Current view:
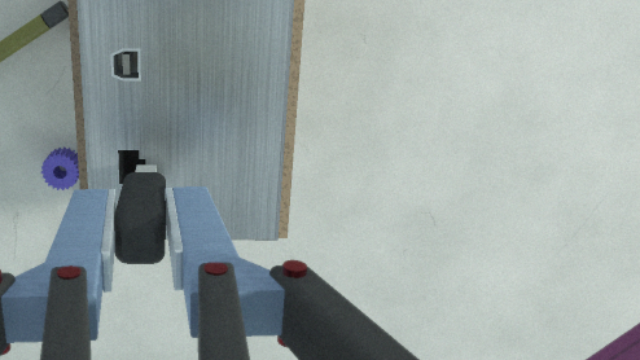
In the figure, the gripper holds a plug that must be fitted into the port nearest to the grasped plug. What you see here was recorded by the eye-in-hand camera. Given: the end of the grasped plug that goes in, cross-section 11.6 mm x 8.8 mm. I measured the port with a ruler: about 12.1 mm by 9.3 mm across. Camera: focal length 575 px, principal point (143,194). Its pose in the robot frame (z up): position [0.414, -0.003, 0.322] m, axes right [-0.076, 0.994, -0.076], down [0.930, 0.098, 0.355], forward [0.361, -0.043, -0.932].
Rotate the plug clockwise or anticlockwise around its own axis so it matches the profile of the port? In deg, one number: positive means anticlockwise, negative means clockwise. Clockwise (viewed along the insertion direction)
0
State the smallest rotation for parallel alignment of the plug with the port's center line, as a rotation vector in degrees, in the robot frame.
[1, 2, 0]
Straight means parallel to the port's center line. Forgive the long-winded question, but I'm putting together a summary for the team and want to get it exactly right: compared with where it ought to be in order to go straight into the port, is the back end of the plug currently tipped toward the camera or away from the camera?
Toward
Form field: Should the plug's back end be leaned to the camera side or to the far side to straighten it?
The back end should be leaned 3° to the far side.
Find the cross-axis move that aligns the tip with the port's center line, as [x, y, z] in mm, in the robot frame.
[-2.9, -6.7, 0.0]
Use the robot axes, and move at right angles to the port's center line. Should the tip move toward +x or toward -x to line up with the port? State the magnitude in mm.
-x, 2.9 mm
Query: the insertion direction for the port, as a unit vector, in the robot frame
[0.00, 0.00, -1.00]
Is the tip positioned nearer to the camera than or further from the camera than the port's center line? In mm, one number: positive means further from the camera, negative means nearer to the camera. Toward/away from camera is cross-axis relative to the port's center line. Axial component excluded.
1.7
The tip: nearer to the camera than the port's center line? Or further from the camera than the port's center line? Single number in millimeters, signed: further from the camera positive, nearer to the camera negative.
1.7
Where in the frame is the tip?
(147,181)
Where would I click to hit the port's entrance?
(129,167)
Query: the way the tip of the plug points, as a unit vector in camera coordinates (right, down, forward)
[0.05, -0.32, 0.95]
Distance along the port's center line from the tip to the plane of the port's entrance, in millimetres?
4.6 mm
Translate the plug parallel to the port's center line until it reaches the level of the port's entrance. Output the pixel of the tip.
(148,177)
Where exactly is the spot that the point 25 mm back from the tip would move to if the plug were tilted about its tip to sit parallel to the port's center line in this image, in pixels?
(141,209)
